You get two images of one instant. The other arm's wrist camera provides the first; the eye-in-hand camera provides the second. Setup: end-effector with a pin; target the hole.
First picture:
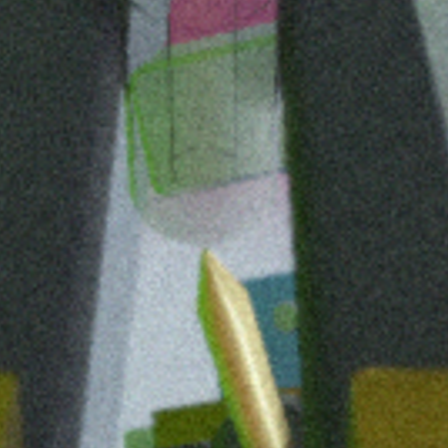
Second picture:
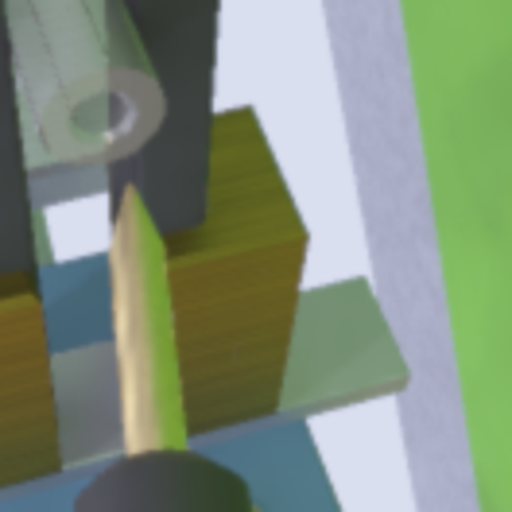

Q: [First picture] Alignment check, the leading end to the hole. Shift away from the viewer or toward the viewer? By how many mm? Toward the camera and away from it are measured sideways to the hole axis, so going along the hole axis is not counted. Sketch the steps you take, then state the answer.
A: Leading end at (204, 251), hole at (203, 179)
Gap along the axis ≈ 8.7 mm
Pushed straight in, it lands at (203, 177)
Its miss has a component of 1.9 px away from the viewer
Scale that way ≈ 10.84 px/mm
Offset = 1.9 / 10.84 = 0.2 mm
=> Toward, 0.2 mm
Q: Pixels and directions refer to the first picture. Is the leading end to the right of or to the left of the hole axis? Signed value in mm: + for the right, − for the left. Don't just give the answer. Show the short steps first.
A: Leading end at (204, 251), hole at (203, 179)
Gap along the axis ≈ 8.7 mm
Pushed straight in, it lands at (203, 177)
Its miss has a component of 0.2 px to the right
Scale that way ≈ 12.9 px/mm
Offset = 0.2 / 12.9 = 0.0 mm
=> 0.0
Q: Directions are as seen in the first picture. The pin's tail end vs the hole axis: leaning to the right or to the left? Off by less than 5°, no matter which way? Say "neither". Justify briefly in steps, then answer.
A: Leading end at (204, 251)
20 mm back along its center line: (252, 397)
If it were straight, that would be at (206, 399)
The difference has a component of 45.6 px to the right
At about 11.22 px/mm, that's 45.6 / 11.22 = 4.1 mm
Its tail end leans asin(4.1 / 20) = 12° that way, so its leading end points to the left
=> Right
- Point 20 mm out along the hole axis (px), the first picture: (205, 340)
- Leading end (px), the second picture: (129, 187)
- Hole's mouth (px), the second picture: (102, 118)
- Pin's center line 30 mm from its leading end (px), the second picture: (162, 505)
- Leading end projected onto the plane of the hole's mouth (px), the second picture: (102, 116)
